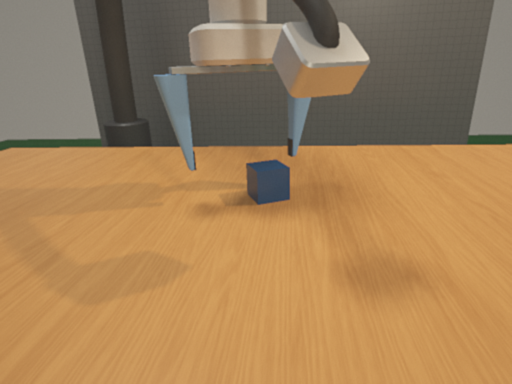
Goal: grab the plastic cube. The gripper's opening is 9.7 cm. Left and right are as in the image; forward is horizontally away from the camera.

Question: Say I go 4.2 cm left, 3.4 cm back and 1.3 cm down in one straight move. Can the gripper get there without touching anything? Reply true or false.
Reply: false
